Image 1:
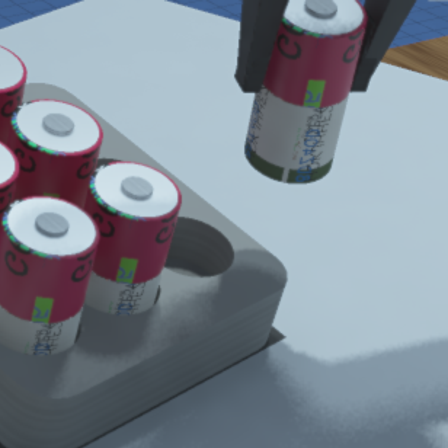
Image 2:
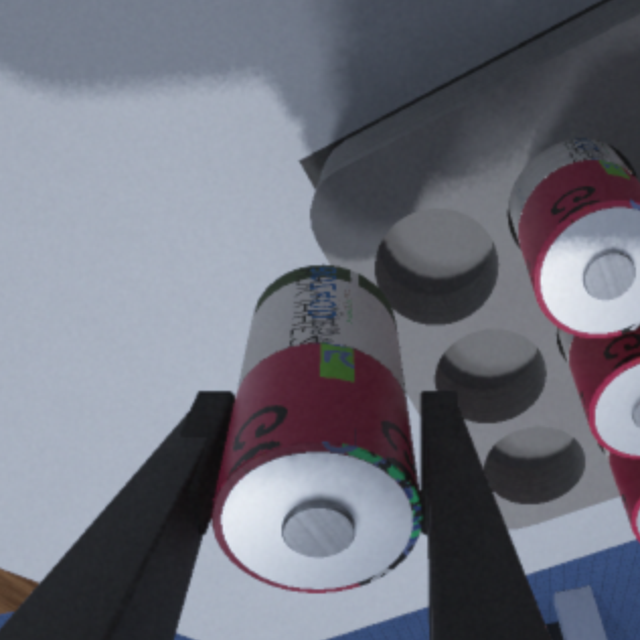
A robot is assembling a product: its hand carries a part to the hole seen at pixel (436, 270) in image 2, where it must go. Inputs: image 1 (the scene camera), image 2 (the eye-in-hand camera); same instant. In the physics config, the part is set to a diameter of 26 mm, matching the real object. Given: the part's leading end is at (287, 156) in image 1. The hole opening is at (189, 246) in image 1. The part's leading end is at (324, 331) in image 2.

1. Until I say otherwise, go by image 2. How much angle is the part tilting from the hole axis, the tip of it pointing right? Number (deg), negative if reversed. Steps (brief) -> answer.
Tip at (324, 331)
50 mm back along its center line: (318, 526)
If it were straight, that would be at (282, 527)
The difference has a component of 36.1 px right
At about 8.13 px/mm, that's 36.1 / 8.13 = 4.4 mm
Its rear end leans asin(4.4 / 50) = 5° that way, so its tip points left
Answer: -5

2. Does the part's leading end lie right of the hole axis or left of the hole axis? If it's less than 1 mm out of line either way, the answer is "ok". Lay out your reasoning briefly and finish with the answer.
Tip at (324, 331), hole at (436, 270)
Gap along the axis ≈ 36.0 mm
Pushed straight in, it lands at (341, 253)
Its miss has a component of 95.8 px left
Scale that way ≈ 4.47 px/mm
Offset = 95.8 / 4.47 = 21.4 mm
Answer: Left

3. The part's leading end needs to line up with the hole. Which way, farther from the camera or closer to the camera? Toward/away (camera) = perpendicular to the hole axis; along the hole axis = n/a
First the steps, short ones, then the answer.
Image 2: tip at (324, 331), hole at (436, 270)
Image 1: tip at (287, 156), hole at (189, 246)
Let g be the gap along the axis, d the offset away from image 2's camera, and s the offset to the right in image 2
s ≈ -21.4 mm
In image 2 it looks 9.5 mm out along the axis: 0.4 g + 0.9 d + 0.15 s = 9.5
In image 1 it looks 32.9 mm out along the axis: 0.8 g + 0.55 d - 0.25 s = 32.9
Solving: g = 35.6 mm, d = -1.7 mm
Answer: Farther

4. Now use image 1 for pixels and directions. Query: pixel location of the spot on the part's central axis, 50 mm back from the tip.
(320, 8)

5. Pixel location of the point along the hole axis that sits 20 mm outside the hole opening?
(204, 193)

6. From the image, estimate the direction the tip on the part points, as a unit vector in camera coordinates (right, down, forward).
[-0.17, 0.66, 0.73]

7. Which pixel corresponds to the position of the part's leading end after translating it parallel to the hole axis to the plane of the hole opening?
(257, 252)
